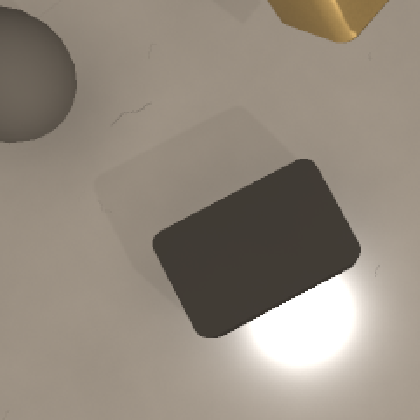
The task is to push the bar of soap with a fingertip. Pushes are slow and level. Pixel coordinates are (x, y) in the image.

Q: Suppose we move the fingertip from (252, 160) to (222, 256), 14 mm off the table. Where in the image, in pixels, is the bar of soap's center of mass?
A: (258, 250)

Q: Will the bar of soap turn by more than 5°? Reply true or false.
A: true
